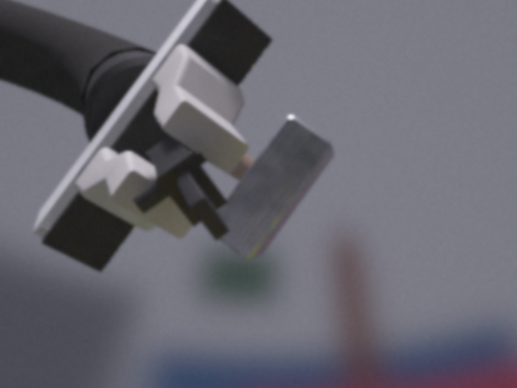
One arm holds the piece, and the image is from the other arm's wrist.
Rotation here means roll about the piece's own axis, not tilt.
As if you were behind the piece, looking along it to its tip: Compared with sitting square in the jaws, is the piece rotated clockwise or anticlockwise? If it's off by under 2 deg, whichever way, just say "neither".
Anticlockwise
